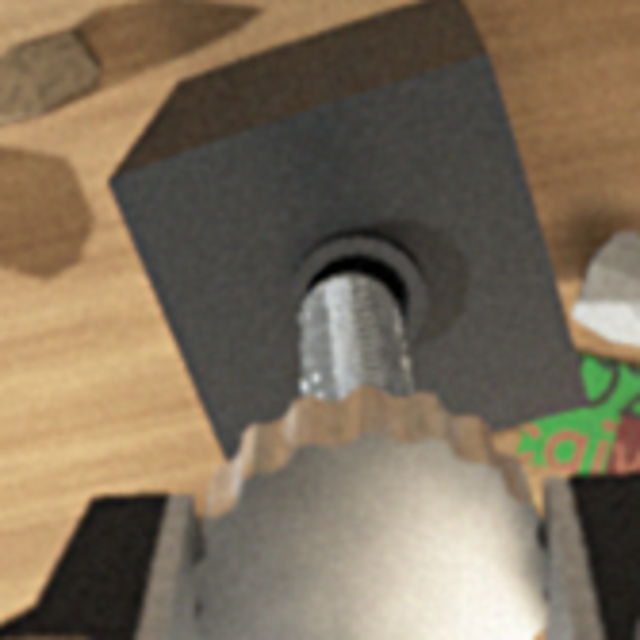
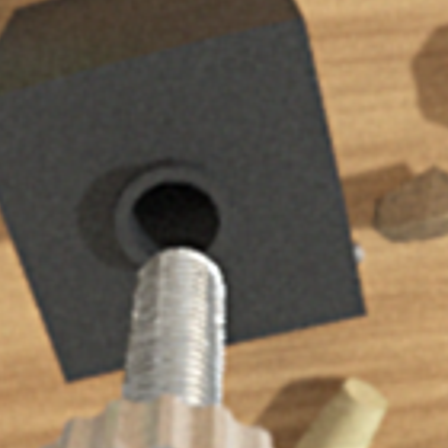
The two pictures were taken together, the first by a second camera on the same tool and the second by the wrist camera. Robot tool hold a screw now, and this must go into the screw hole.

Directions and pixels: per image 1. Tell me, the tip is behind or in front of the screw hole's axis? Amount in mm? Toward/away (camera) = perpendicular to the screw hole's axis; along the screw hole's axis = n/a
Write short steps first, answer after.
Image 1: tip at (349, 320), screw hole at (357, 303)
Image 2: tip at (179, 286), screw hole at (174, 222)
Let g be the gap along the axis, d the offset away from image 1's camera, and s the offset to the right in image 1
s ≈ -0.9 mm
In image 1 it looks 2.0 mm out along the axis: 0.36 g + 0.93 d + 0.01 s = 2.0
In image 2 it looks 8.9 mm out along the axis: 0.41 g - 0.91 d - 0.12 s = 8.9
Solving: g = 14.1 mm, d = -3.3 mm
Final answer: In front, 3.3 mm
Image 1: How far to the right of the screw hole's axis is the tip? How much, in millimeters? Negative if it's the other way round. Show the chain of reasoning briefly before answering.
Tip at (349, 320), screw hole at (357, 303)
Gap along the axis ≈ 14.3 mm
Pushed straight in, it lands at (352, 278)
Its miss has a component of 6.8 px to the left
Scale that way ≈ 7.85 px/mm
Offset = 6.8 / 7.85 = 0.9 mm
Final answer: -0.9
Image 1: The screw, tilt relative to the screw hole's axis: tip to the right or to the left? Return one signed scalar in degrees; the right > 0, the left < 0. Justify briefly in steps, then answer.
Tip at (349, 320)
50 mm back along its center line: (368, 542)
If it were straight, that would be at (339, 543)
The difference has a component of 29.2 px to the right
At about 11.99 px/mm, that's 29.2 / 11.99 = 2.4 mm
Its tail end leans asin(2.4 / 50) = 3° that way, so its tip points to the left
Final answer: -3
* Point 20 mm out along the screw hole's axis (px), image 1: (355, 365)
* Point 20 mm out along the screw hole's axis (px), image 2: (176, 283)
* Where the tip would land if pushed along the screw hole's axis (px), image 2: (178, 242)
